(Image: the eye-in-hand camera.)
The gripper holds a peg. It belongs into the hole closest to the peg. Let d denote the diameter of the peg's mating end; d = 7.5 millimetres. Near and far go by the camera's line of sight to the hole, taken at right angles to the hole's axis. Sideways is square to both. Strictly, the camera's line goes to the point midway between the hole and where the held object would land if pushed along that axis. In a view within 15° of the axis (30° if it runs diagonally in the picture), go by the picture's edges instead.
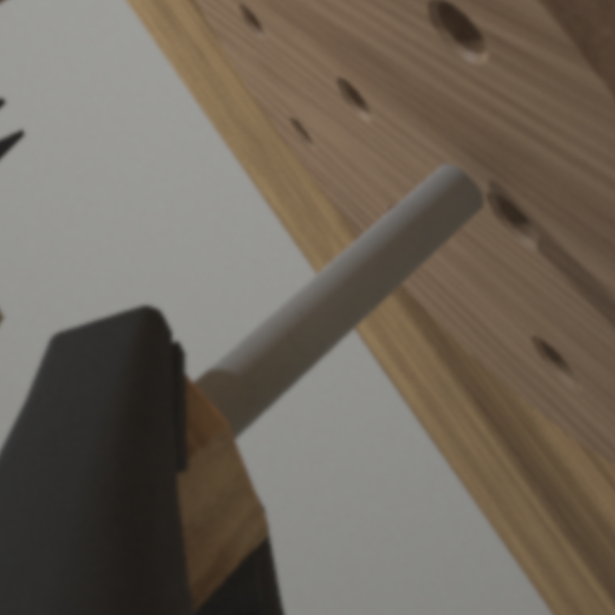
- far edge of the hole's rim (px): x=505, y=225
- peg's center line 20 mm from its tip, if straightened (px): x=352, y=275
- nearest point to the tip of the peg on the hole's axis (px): x=496, y=235
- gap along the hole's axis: 3 mm
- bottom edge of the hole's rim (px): x=534, y=244
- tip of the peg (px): x=460, y=187
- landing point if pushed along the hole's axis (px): x=478, y=173
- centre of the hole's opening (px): x=513, y=220
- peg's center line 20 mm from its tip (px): x=363, y=275

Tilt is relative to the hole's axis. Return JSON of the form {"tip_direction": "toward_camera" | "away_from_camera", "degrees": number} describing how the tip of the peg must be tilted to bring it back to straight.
{"tip_direction": "toward_camera", "degrees": 12}

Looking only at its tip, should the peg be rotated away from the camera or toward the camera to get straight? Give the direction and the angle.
Toward the camera, 12°

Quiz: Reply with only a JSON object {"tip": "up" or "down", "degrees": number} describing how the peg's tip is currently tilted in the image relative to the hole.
{"tip": "up", "degrees": 3}
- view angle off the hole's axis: 70 degrees
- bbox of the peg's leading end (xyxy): [438, 164, 484, 210]
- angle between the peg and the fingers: 57 degrees
